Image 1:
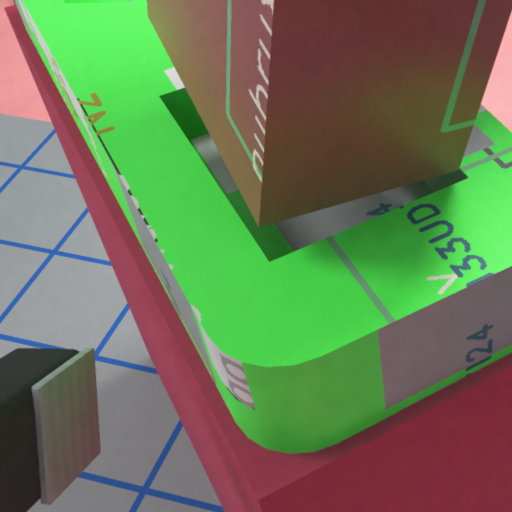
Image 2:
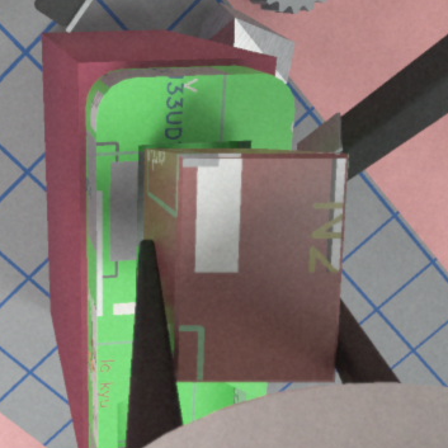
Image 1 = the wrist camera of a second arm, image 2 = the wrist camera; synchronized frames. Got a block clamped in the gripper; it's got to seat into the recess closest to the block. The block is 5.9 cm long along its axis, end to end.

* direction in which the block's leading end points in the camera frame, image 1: [-0.21, 0.59, 0.78]
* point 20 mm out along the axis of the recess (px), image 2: [215, 245]
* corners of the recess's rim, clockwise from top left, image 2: [138, 145], [251, 140], [240, 286], [135, 293]
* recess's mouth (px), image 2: [191, 219]
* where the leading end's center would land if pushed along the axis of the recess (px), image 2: [191, 219]
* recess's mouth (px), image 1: [305, 134]
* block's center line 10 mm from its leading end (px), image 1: [305, 40]
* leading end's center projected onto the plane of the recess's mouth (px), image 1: [305, 134]

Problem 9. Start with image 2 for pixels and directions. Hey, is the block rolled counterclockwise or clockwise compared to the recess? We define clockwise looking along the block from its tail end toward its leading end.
clockwise

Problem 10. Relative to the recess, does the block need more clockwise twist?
No.
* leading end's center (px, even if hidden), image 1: [299, 95]

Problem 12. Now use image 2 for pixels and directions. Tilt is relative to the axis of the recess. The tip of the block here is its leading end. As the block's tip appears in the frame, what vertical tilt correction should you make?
Tip tilted up

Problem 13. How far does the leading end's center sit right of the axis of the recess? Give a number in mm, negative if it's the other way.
0.0
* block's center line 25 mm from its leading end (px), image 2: [219, 242]
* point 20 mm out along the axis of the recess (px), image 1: [286, 14]
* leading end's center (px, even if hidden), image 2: [199, 227]
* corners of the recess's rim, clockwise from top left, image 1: [158, 96], [332, 38], [468, 177], [269, 262]

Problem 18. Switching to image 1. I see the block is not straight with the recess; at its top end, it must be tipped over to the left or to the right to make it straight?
It must be tipped to the left.

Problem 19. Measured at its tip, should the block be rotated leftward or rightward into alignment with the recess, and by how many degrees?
Rightward, 11°

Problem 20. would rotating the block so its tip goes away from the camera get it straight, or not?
no

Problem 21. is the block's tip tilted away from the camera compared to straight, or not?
yes
